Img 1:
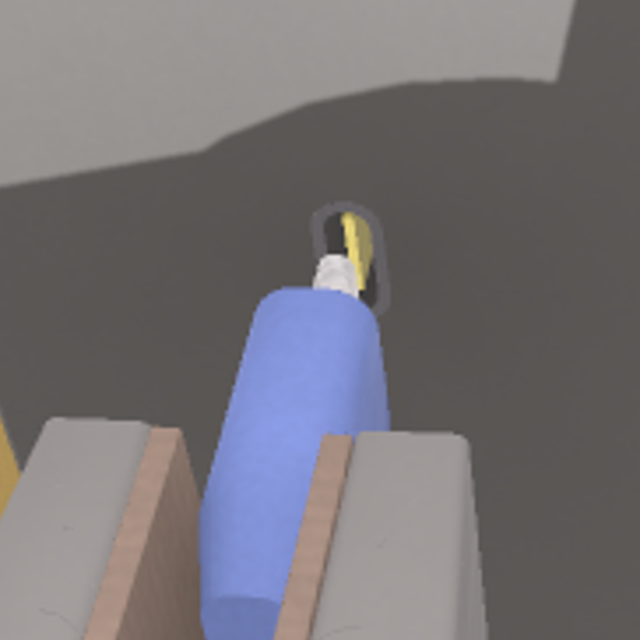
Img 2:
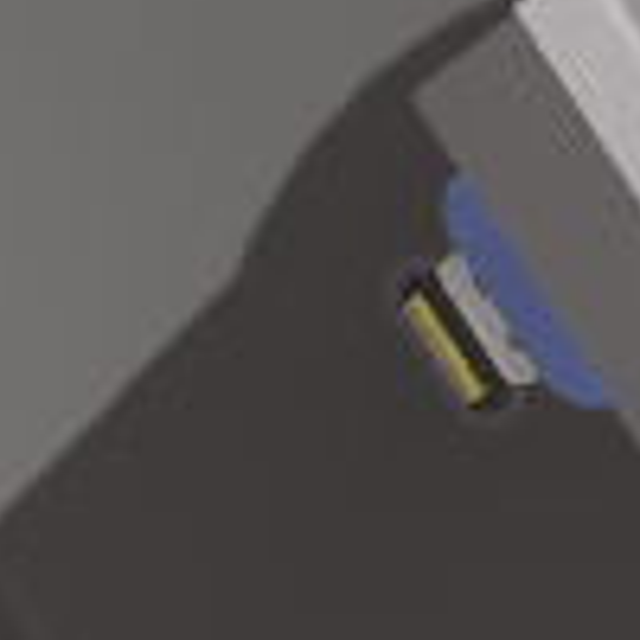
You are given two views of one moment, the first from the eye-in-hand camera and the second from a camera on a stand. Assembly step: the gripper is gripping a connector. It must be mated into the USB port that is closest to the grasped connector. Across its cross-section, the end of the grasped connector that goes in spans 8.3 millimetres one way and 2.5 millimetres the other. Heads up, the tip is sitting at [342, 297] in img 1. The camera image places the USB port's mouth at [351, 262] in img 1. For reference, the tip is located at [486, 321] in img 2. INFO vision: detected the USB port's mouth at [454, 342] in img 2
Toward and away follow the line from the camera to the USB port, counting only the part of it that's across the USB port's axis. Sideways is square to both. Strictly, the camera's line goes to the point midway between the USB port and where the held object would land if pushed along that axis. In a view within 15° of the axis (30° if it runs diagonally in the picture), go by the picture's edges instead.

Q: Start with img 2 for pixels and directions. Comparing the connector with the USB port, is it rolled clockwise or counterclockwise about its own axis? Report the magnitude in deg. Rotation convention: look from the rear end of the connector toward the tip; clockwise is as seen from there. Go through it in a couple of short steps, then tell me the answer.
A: Across its tip, its midline runs from [445, 259] to [526, 383]
Matched to the USB port, that would run from [445, 259] to [526, 383]
So it's rolled about 0°
Answer: 0 degrees
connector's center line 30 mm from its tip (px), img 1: [262, 636]
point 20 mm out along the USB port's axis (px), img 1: [300, 466]
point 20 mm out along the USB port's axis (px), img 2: [628, 225]
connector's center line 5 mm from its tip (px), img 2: [529, 292]
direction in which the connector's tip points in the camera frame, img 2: [-0.63, 0.36, 0.68]
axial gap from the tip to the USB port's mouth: 3.8 mm
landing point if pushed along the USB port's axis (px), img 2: [454, 342]
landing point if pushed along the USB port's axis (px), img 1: [351, 262]
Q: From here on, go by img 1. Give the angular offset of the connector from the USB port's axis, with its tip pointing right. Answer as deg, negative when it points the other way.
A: 0
